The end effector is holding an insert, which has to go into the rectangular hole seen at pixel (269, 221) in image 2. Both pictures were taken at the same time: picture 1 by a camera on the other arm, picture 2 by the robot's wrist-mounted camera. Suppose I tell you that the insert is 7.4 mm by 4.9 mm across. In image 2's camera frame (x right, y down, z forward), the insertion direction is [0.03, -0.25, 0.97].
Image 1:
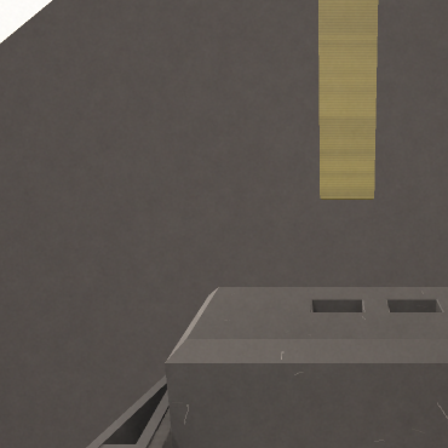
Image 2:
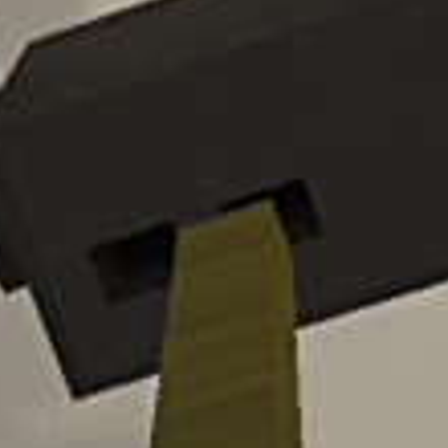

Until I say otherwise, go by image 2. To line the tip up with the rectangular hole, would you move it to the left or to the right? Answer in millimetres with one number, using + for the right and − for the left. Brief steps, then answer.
Tip at [235, 242], rectangular hole at [269, 221]
Gap along the axis ≈ 18.2 mm
Pushed straight in, it lands at [238, 177]
Its miss has a component of 31.7 px to the left
Scale that way ≈ 11.48 px/mm
Offset = 31.7 / 11.48 = 2.8 mm
=> 2.8
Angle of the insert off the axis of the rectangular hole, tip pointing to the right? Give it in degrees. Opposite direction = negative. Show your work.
Tip at [235, 242]
30 mm back along its center line: [229, 392]
If it were straight, that would be at [229, 392]
The difference has a component of 0.0 px to the right
At about 16.29 px/mm, that's 0.0 / 16.29 = 0.0 mm
Its tail end leans asin(0.0 / 30) = 0° that way
=> 0
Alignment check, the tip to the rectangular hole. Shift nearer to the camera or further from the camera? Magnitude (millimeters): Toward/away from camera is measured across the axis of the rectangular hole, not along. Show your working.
Image 2: tip at [235, 242], rectangular hole at [269, 221]
Image 1: tip at [346, 197], rectangular hole at [337, 305]
Let g be the gap along the axis, d the offset away from image 2's camera, and s the offset to the right in image 2
s ≈ -2.8 mm
In image 2 it looks 1.5 mm out along the axis: 0.3 g + 0.95 d + 0.03 s = 1.5
In image 1 it looks 15.2 mm out along the axis: 0.93 g + 0.34 d + 0.12 s = 15.2
Solving: g = 18.2 mm, d = -4.1 mm
=> Further, 4.1 mm
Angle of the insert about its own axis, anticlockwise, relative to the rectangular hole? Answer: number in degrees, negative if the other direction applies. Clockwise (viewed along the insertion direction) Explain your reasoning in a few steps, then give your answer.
Across its tip, its midline runs from [190, 257] to [281, 226]
Matched to the rectangular hole, that would run from [190, 256] to [281, 227]
So it's rolled about 1° anticlockwise
=> 1
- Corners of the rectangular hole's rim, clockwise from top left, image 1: [312, 298], [362, 298], [363, 311], [311, 311]
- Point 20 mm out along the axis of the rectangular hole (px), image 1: [337, 179]
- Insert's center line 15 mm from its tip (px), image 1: [347, 86]
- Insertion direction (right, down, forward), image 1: [0.00, 0.96, 0.28]
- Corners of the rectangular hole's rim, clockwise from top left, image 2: [215, 207], [303, 177], [323, 236], [236, 264]
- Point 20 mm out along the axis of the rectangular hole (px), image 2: [271, 299]
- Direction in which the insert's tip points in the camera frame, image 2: [0.03, -0.25, 0.97]
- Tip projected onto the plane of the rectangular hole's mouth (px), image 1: [345, 316]
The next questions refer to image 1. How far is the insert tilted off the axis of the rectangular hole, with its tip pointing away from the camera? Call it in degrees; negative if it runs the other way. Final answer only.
0
